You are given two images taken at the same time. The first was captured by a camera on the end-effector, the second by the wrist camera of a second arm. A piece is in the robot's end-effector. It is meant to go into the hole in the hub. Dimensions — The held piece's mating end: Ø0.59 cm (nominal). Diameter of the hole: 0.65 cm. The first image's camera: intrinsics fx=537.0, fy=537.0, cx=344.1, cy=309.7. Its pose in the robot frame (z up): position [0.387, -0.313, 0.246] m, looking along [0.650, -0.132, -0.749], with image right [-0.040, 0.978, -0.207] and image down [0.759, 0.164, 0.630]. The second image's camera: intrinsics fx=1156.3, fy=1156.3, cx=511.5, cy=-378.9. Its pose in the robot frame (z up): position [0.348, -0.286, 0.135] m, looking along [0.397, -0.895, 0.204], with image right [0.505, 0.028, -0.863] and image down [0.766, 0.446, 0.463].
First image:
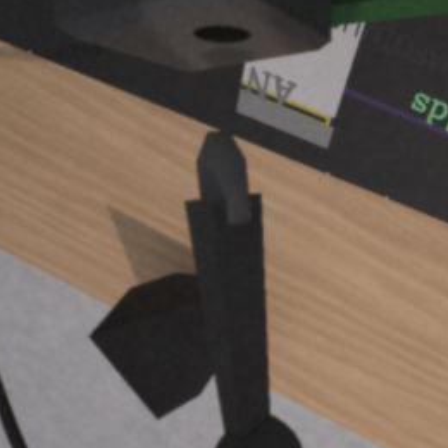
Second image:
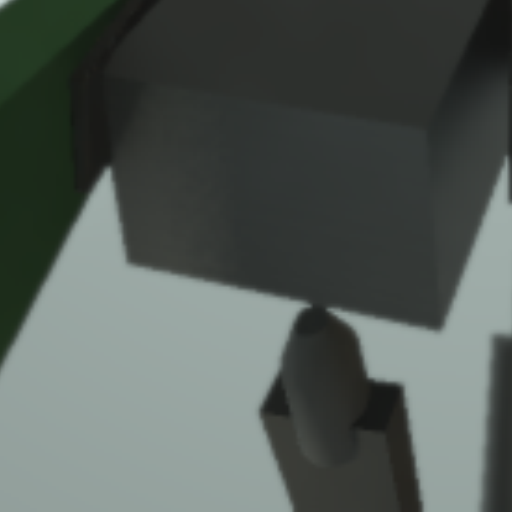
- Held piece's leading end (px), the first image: (218, 131)
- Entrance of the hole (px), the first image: (222, 34)
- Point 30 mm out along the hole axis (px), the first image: (238, 293)
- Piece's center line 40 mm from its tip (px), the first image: (249, 433)
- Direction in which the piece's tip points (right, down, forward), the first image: [-0.04, -0.96, -0.29]
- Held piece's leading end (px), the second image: (311, 320)
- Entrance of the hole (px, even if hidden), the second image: (304, 213)
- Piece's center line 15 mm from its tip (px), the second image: (349, 470)
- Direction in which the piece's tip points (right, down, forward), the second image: [-0.14, -0.94, -0.30]
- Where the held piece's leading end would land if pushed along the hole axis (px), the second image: (297, 202)
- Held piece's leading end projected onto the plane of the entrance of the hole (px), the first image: (211, 33)
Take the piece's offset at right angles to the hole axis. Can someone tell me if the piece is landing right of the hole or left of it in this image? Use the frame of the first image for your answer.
It's landing left of it.
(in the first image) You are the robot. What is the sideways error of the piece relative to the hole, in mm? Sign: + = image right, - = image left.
-1.2 mm
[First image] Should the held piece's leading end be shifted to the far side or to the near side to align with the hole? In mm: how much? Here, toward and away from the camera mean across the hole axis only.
Far side, 0.2 mm
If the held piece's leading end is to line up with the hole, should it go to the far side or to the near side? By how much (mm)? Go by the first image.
Far side, 0.2 mm
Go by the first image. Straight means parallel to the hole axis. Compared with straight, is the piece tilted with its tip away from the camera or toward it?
It's tilted with its tip toward the camera.
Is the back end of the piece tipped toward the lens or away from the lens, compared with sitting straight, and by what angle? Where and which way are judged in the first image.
Away from the lens, 6°
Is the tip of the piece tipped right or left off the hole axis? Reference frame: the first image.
Left
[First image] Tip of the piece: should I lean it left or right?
Right.
